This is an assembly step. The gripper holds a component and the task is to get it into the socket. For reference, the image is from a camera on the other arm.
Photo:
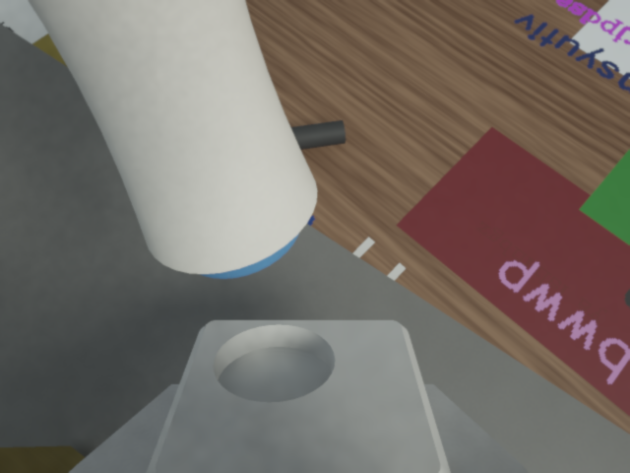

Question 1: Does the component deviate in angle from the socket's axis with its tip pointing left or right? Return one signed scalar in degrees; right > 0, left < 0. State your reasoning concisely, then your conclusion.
Tip at (240, 230)
30 mm back along its center line: (182, 91)
If it were straight, that would be at (229, 67)
The difference has a component of 44.1 px left
At about 6.32 px/mm, that's 44.1 / 6.32 = 7.0 mm
Its tail end leans asin(7.0 / 30) = 13° that way, so its tip points right
So: +13

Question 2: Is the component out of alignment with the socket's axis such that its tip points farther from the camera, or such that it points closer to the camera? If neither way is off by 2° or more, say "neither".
farther

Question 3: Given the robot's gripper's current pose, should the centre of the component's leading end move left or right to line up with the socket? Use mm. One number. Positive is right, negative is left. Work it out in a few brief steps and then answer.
Tip at (240, 230), socket at (274, 359)
Gap along the axis ≈ 29.9 mm
Pushed straight in, it lands at (248, 355)
Its miss has a component of 25.6 px left
Scale that way ≈ 4.61 px/mm
Offset = 25.6 / 4.61 = 5.6 mm
So: +5.6

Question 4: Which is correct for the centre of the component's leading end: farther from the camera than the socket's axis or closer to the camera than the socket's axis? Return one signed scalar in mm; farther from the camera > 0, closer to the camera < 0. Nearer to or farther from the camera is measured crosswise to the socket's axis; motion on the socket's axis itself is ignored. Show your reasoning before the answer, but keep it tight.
Tip at (240, 230), socket at (274, 359)
Gap along the axis ≈ 29.9 mm
Pushed straight in, it lands at (248, 355)
Its miss has a component of 5.7 px farther from the camera
Scale that way ≈ 2.86 px/mm
Offset = 5.7 / 2.86 = 2.0 mm
So: +2.0

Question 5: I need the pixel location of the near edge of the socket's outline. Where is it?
(278, 401)

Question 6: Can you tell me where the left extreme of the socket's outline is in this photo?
(213, 364)

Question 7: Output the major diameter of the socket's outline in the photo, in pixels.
121 px

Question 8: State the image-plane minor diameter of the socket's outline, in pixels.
77 px

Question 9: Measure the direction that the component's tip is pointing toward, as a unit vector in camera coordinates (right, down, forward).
[0.19, 0.70, 0.69]

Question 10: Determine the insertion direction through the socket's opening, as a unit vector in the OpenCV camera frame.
[0.00, 0.92, 0.40]
